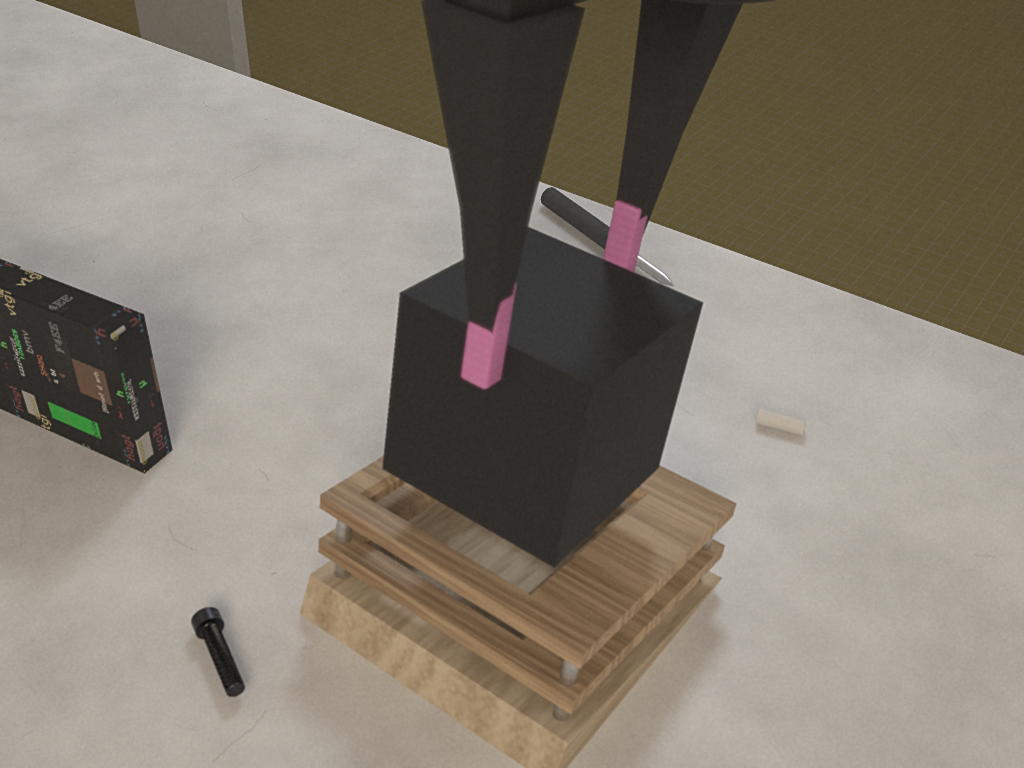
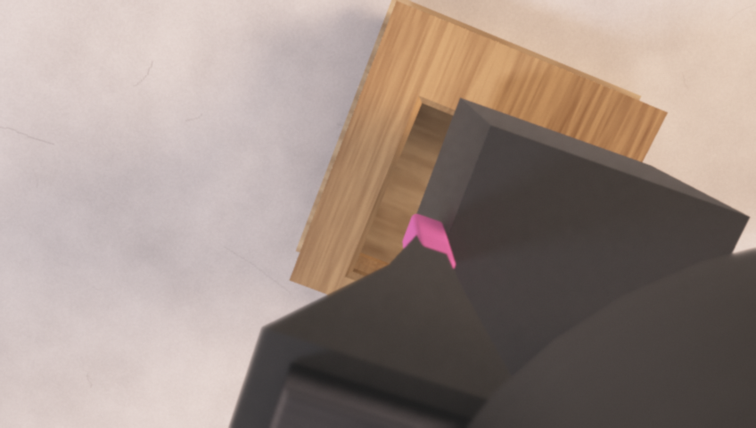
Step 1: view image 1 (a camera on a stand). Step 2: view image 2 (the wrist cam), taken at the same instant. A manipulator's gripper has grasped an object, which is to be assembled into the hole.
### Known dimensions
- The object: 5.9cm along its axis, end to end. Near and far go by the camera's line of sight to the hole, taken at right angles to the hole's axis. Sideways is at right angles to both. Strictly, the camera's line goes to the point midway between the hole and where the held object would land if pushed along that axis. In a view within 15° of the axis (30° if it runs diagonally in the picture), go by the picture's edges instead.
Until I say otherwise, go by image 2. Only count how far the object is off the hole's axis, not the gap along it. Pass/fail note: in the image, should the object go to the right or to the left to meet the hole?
To the left
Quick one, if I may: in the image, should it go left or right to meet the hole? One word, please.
left
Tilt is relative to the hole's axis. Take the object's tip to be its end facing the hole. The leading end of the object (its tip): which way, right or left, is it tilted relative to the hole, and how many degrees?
Left, 2°
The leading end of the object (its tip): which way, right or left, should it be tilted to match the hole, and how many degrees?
Right, 2°
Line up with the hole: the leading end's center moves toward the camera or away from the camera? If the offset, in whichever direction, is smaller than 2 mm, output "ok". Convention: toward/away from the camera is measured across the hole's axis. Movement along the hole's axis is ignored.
ok
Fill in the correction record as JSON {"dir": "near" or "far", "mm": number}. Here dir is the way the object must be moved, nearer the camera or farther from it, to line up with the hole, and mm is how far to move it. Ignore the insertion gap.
{"dir": "far", "mm": 0.8}
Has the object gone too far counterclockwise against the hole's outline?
Yes
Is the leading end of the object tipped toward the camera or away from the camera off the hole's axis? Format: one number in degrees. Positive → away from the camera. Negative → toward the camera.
+1
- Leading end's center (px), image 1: (524, 468)
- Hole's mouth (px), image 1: (507, 493)
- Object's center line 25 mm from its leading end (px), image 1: (537, 400)
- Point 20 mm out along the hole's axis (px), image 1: (514, 442)
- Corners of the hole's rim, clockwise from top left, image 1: (369, 493), (489, 416), (639, 494), (528, 588)
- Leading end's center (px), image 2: (517, 225)
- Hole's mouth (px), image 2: (472, 225)
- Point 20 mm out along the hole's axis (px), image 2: (479, 245)
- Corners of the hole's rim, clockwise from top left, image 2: (422, 103), (599, 174), (519, 336), (352, 273)
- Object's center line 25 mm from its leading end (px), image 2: (535, 250)
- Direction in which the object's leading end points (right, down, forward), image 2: [0.00, -0.25, 0.97]
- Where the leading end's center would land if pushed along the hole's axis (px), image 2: (508, 207)
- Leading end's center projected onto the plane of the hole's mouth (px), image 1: (516, 519)
